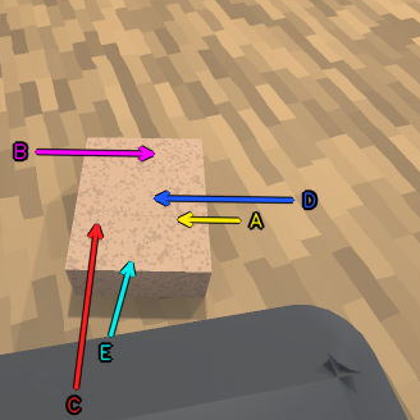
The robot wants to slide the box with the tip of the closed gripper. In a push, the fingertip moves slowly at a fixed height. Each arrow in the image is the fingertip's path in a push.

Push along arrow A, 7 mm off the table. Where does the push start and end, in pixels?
From [238, 220] to [180, 219]

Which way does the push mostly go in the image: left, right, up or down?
left

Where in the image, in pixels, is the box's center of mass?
[142, 212]

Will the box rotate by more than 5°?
No.
